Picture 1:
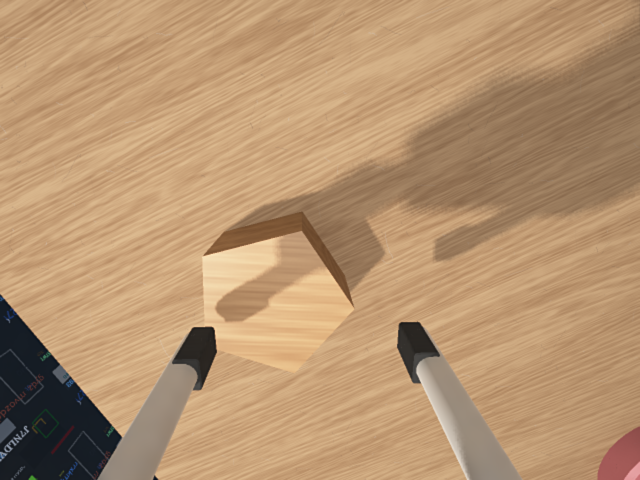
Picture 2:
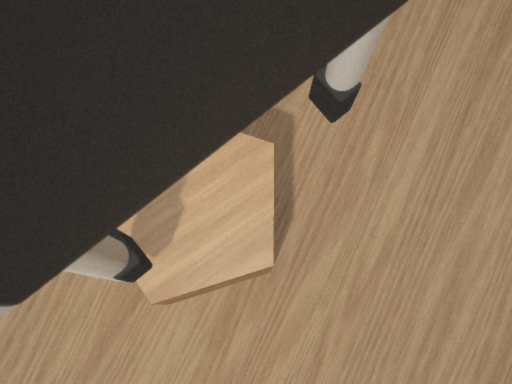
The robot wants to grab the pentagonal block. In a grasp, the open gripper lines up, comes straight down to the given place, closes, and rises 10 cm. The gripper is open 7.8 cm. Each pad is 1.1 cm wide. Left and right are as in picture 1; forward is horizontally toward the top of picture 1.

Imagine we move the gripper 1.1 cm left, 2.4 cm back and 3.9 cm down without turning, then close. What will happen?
It slips out as the fingers close.
